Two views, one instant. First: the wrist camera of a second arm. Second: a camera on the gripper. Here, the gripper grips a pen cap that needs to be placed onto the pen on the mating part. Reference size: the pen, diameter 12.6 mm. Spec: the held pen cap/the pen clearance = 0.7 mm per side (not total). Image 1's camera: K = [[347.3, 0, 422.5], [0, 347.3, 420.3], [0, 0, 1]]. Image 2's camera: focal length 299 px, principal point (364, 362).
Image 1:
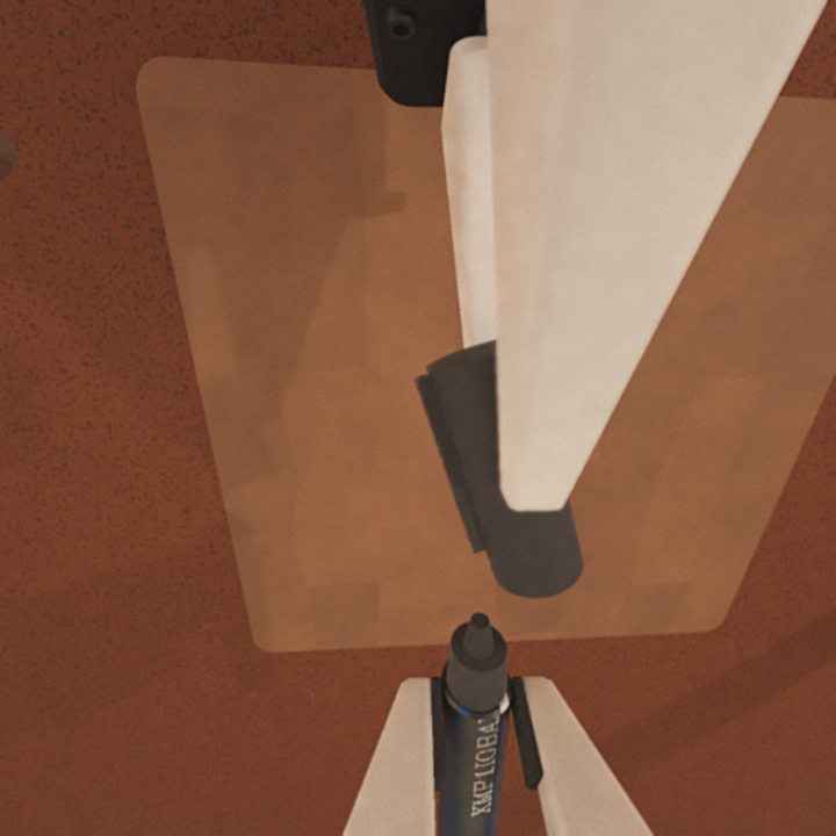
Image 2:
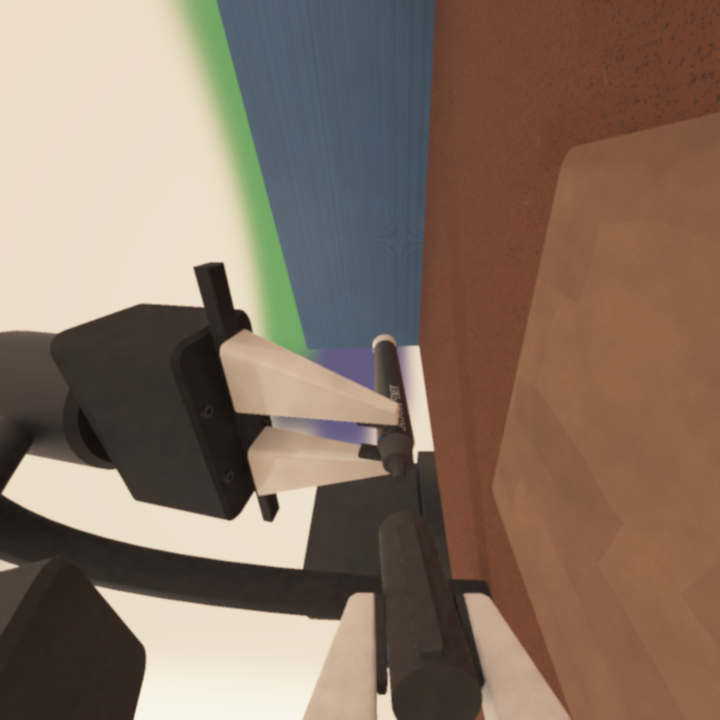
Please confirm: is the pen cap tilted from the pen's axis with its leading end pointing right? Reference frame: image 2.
No
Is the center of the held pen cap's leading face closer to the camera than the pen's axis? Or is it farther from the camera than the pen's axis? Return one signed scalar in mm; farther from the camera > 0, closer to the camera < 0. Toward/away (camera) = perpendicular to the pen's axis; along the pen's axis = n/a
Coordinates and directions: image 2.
10.1
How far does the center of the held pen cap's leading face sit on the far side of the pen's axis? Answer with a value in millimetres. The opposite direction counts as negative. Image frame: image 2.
10.1
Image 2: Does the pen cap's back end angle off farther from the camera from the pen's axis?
No
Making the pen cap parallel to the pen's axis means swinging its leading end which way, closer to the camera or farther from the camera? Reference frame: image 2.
Closer
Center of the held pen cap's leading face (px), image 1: (536, 563)
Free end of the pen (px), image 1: (480, 620)
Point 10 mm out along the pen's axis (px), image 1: (482, 579)
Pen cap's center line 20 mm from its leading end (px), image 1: (510, 471)
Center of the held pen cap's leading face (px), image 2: (404, 533)
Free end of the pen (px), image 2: (399, 478)
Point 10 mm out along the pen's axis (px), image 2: (402, 504)
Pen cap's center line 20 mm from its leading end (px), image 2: (415, 591)
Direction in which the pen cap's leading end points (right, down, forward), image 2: [-0.01, -0.18, 0.98]
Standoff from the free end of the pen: 12.8 mm
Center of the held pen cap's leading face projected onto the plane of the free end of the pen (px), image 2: (400, 498)
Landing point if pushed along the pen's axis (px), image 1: (529, 616)
